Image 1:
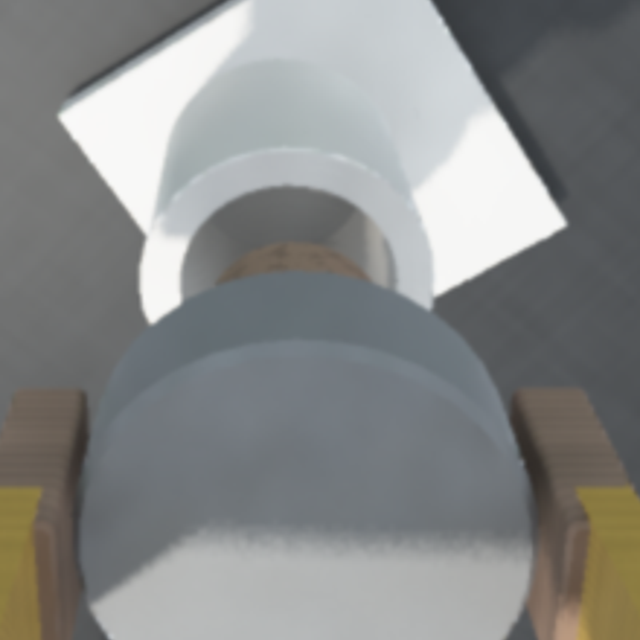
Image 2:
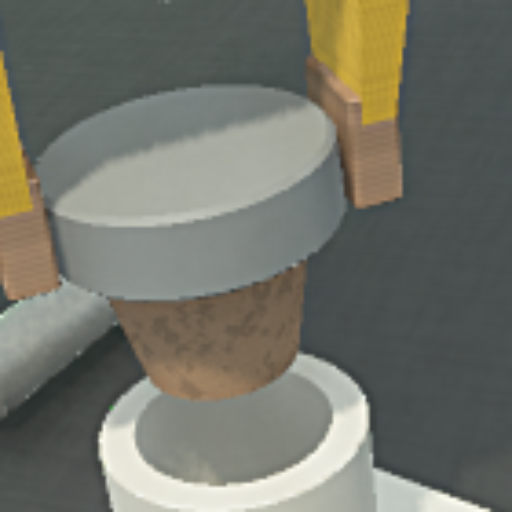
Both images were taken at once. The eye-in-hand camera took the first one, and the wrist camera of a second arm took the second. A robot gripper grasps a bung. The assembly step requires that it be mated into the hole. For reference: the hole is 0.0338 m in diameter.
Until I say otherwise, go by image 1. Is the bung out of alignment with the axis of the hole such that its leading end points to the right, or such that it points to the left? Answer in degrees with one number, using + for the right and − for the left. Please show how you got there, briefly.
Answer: Leading end at (294, 324)
30 mm back along its center line: (301, 490)
If it were straight, that would be at (308, 496)
The difference has a component of 7.1 px to the left
At about 9.27 px/mm, that's 7.1 / 9.27 = 0.8 mm
Its back end leans asin(0.8 / 30) = 2° that way, so its leading end points to the right
Answer: 2
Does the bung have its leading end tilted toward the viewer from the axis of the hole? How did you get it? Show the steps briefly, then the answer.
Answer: If it were straight, the bung would be seen about 36° from end-on
It's seen about 34° from end-on
Its back end leans 36 - 34 = 2° toward the viewer, so its leading end points away from the viewer
Answer: no
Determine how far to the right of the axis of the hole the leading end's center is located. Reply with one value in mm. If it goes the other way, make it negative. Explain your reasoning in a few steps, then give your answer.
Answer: Leading end at (294, 324), hole at (288, 284)
Gap along the axis ≈ 12.3 mm
Pushed straight in, it lands at (290, 274)
Its miss has a component of 3.2 px to the right
Scale that way ≈ 6.5 px/mm
Offset = 3.2 / 6.5 = 0.5 mm
Answer: 0.5
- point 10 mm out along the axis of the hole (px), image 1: (291, 325)
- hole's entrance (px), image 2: (232, 422)
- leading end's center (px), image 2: (222, 356)
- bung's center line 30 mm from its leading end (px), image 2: (190, 194)
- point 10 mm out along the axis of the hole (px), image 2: (225, 373)
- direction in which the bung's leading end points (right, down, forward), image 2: [0.15, 0.83, 0.54]
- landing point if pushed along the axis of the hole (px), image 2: (231, 416)
